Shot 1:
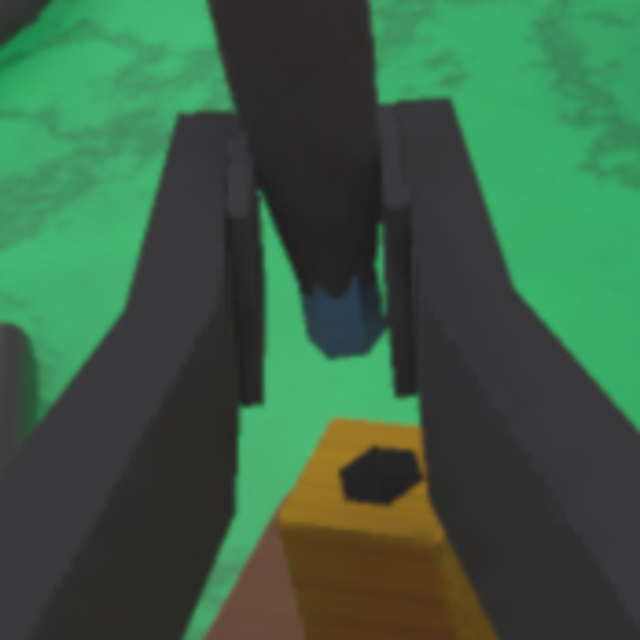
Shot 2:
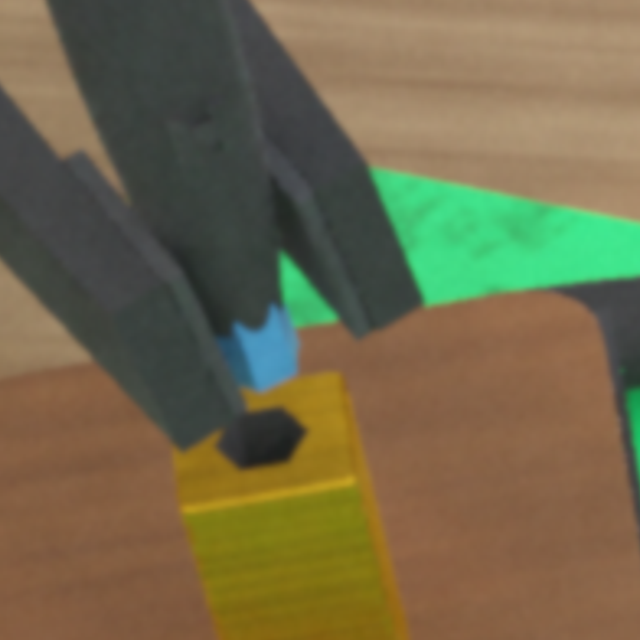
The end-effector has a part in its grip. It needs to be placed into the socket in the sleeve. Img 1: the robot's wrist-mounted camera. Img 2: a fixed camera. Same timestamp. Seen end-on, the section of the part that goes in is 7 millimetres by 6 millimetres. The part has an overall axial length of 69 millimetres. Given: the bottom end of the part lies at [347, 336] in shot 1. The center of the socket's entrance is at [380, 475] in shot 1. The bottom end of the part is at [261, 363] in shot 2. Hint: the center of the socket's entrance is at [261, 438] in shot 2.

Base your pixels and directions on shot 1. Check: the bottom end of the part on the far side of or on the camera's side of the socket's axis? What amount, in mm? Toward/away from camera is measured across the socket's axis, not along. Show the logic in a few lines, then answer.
Shot 1: bottom at [347, 336], socket at [380, 475]
Shot 2: bottom at [261, 363], socket at [261, 438]
Let g be the gap along the axis, d the offset away from shot 1's camera, and s the offset to the right in shot 1
s ≈ 0.0 mm
In shot 1 it looks 11.6 mm out along the axis: 0.77 g + 0.64 d = 11.6
In shot 2 it looks 5.9 mm out along the axis: 0.72 g - 0.63 d - 0.27 s = 5.9
Solving: g = 11.7 mm, d = 4.0 mm
Final answer: Far side, 4.0 mm
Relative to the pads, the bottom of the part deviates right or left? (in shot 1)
Right
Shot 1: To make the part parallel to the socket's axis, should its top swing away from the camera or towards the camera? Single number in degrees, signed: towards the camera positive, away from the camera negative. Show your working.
Bottom at [347, 336]
30 mm back along its center line: [294, 29]
If it were straight, that would be at [276, 29]
The difference has a component of 3.5 px towards the camera
At about 5.49 px/mm, that's 3.5 / 5.49 = 0.6 mm
Its top leans asin(0.6 / 30) = 1° that way, so its bottom points away from the camera
Final answer: -1
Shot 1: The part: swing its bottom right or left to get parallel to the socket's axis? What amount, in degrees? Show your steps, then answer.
Bottom at [347, 336]
30 mm back along its center line: [294, 29]
If it were straight, that would be at [276, 29]
The difference has a component of 17.0 px right
At about 12.51 px/mm, that's 17.0 / 12.51 = 1.4 mm
Its top leans asin(1.4 / 30) = 3° that way, so its bottom points left
Final answer: Right, 3°
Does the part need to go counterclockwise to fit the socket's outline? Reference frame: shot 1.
No
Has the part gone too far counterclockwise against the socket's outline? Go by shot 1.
Yes
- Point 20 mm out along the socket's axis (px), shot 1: [335, 282]
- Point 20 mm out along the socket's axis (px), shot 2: [213, 265]
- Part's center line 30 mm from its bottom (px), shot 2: [167, 91]
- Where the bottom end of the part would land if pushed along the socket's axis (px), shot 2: [288, 463]
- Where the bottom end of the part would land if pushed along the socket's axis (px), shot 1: [373, 445]
